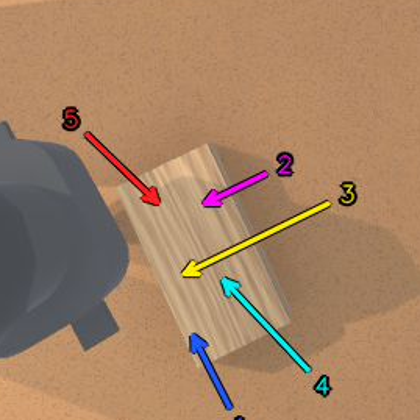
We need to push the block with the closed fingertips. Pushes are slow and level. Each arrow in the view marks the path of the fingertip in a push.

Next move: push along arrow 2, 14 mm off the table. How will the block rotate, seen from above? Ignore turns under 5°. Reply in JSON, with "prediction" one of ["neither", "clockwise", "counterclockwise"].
{"prediction": "counterclockwise"}
